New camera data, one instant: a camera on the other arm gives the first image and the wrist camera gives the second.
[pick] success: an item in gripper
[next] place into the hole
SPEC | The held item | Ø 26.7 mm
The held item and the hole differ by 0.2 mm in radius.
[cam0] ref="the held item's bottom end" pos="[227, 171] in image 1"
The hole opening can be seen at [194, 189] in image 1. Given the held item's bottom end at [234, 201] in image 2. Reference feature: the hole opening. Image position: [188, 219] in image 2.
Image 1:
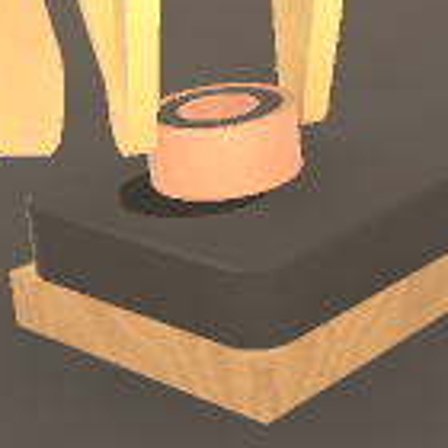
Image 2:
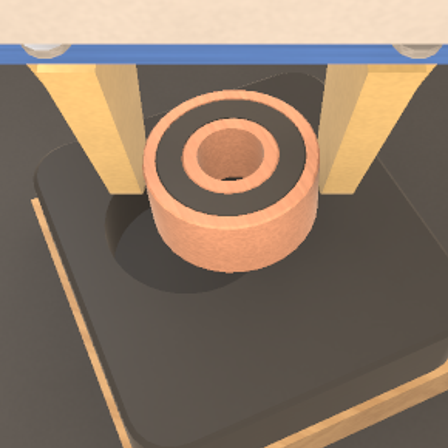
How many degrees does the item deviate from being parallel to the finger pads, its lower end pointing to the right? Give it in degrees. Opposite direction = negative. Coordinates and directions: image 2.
3
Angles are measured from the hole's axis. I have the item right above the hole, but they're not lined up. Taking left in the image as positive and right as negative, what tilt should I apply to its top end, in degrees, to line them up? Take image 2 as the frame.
-3°
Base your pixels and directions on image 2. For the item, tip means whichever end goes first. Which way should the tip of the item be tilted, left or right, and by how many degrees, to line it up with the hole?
Left, 3 degrees
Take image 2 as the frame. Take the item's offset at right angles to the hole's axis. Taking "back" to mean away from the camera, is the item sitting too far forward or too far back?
too far back
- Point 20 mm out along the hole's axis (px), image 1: [184, 77]
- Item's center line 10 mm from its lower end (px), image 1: [219, 118]
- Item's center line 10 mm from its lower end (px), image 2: [231, 163]
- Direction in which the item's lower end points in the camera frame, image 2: [0.06, 0.57, 0.82]
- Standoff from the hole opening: 0.09 cm
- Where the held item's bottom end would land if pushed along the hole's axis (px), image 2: [234, 204]
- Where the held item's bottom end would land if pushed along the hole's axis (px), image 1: [227, 176]
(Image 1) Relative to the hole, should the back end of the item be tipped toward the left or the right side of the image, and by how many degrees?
Toward the right side, 3 degrees
